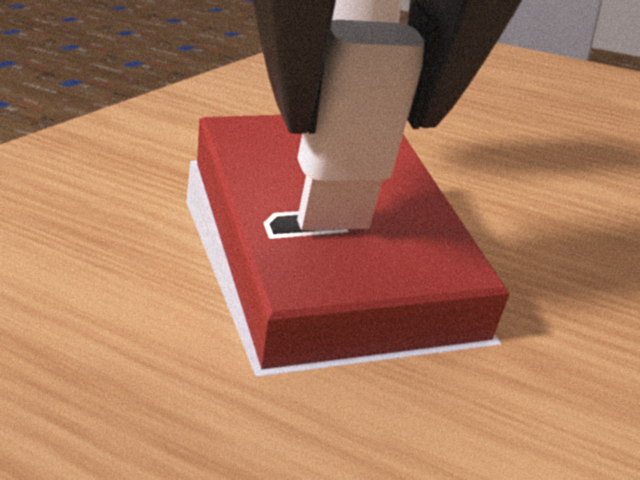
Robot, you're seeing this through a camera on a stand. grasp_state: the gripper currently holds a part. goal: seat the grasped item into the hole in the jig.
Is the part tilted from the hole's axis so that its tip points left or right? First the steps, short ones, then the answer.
Tip at [332, 221]
50 mm back along its center line: [371, 54]
If it were straight, that would be at [362, 53]
The difference has a component of 8.9 px right
At about 4.25 px/mm, that's 8.9 / 4.25 = 2.1 mm
Its rear end leans asin(2.1 / 50) = 2° that way, so its tip points left
Final answer: left

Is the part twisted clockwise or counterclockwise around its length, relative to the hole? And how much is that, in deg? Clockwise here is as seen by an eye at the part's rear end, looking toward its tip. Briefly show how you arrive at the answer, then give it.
Across its tip, its midline runs from [297, 222] to [365, 220]
Matched to the hole, that would run from [298, 222] to [364, 219]
So it's rolled about 2° clockwise
Final answer: 2° clockwise

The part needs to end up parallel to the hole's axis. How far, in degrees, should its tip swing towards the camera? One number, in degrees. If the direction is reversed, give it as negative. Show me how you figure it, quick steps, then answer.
If it were straight, the part would be seen about 53° from end-on
It's seen about 54° from end-on
Its rear end leans 54 - 53 = 1° away from the camera, so its tip points towards the camera
Final answer: -1

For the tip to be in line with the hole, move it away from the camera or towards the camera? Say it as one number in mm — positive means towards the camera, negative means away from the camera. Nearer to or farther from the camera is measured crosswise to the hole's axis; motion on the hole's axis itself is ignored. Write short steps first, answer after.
Tip at [332, 221], hole at [304, 223]
Gap along the axis ≈ 2.9 mm
Pushed straight in, it lands at [330, 229]
Its miss has a component of 2.1 px towards the camera
Scale that way ≈ 2.2 px/mm
Offset = 2.1 / 2.2 = 1.0 mm
Final answer: -1.0

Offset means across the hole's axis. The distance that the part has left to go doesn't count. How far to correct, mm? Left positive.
7.3 mm

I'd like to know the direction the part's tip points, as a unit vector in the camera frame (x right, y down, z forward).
[-0.18, 0.77, 0.61]
